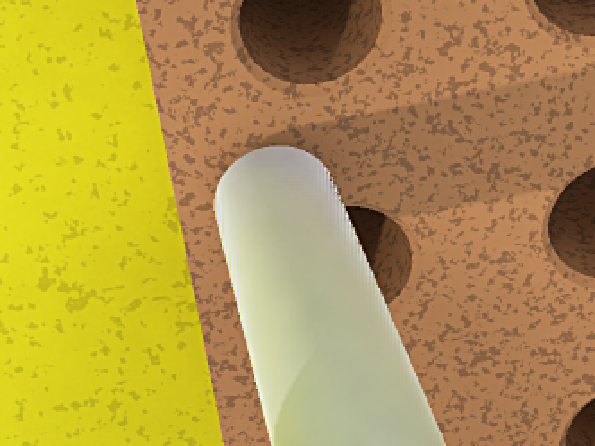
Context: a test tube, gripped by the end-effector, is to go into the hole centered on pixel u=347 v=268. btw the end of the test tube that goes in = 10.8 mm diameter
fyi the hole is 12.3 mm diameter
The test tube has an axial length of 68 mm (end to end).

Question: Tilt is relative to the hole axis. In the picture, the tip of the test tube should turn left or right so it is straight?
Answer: right

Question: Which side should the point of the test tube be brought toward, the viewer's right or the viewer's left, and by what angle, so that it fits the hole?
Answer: The viewer's right, 4°

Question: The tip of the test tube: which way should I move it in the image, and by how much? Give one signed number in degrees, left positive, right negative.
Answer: -4°

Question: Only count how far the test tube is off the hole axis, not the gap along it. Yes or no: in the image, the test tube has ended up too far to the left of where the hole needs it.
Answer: Yes

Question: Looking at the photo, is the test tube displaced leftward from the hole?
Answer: Yes

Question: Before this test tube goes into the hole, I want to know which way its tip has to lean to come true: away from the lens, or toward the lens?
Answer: Toward the lens

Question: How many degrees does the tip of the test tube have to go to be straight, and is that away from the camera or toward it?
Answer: 3°, toward the camera

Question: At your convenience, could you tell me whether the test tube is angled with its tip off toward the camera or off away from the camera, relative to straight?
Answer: Away

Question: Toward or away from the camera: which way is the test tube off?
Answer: Toward the camera
